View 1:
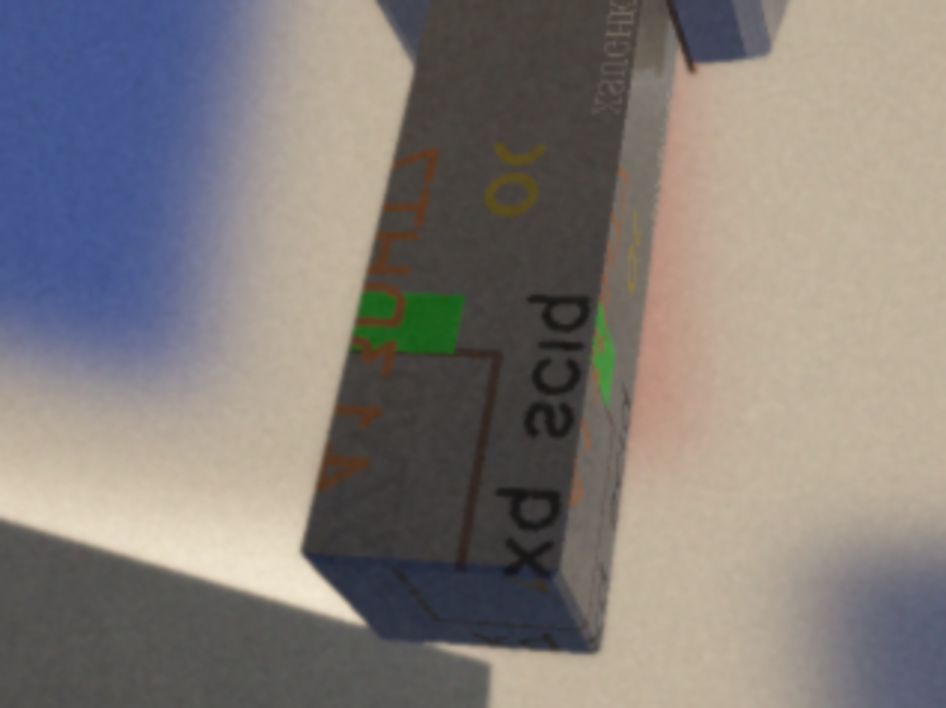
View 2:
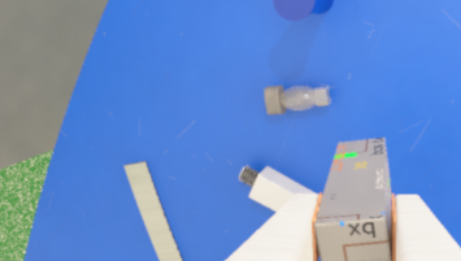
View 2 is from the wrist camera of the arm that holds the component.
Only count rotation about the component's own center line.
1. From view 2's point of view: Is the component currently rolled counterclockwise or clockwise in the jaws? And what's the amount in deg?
Counterclockwise, 7°
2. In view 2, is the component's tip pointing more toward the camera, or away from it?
Away
